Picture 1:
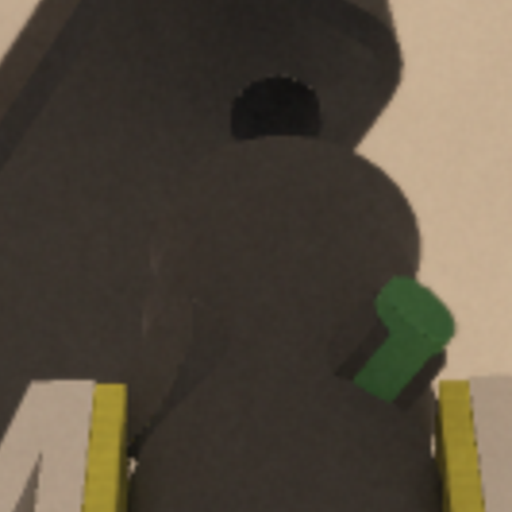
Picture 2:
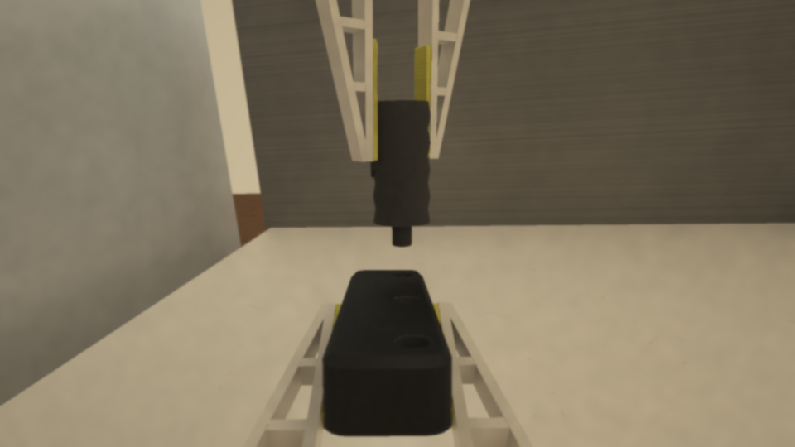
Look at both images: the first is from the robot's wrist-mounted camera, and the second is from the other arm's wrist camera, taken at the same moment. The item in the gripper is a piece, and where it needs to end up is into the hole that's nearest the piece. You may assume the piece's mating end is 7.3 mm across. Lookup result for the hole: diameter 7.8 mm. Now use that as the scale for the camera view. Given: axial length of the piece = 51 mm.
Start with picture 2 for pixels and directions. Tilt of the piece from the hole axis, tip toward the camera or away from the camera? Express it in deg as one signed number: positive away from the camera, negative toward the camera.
6
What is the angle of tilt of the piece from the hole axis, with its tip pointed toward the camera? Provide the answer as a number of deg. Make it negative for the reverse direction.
-6
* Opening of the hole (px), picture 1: (276, 118)
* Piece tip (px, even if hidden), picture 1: (284, 185)
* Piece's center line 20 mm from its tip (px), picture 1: (285, 344)
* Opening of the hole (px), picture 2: (402, 274)
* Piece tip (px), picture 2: (402, 244)
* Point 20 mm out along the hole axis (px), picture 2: (402, 220)
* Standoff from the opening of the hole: 11.2 mm
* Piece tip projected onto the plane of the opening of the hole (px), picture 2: (402, 274)
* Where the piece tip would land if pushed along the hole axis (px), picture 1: (276, 118)
